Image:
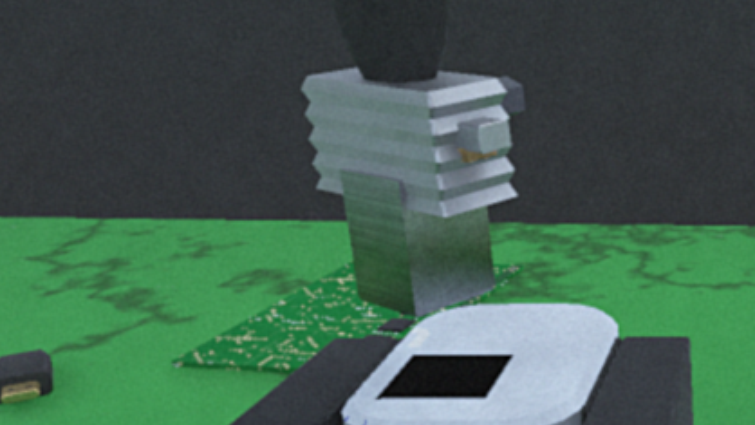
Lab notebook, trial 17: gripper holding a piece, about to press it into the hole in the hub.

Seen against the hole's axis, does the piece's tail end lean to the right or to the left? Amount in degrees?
left, 1°
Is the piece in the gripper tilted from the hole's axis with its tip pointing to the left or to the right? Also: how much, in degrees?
right, 1°
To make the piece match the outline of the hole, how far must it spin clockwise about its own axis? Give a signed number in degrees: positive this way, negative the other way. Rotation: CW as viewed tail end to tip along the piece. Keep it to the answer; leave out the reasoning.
-36
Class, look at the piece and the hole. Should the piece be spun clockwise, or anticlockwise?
anticlockwise
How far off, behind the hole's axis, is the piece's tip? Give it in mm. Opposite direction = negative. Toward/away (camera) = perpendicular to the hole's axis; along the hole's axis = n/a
2.3
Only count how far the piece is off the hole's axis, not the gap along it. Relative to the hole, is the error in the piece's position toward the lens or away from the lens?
Away from the lens
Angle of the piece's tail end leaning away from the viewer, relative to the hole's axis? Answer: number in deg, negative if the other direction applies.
1
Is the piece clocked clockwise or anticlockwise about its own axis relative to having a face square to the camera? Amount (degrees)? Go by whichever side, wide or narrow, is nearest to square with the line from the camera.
anticlockwise, 34°
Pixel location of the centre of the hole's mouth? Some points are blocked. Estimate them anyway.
[447, 375]
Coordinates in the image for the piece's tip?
[428, 295]
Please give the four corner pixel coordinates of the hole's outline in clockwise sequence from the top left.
[412, 354], [514, 354], [485, 398], [374, 399]
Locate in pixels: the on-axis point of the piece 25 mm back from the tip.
[399, 70]
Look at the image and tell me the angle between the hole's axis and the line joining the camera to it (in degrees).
67°
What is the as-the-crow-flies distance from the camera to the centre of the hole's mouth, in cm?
13.7 cm
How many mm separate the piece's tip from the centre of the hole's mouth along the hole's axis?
8.8 mm
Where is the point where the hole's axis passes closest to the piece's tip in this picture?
[440, 300]
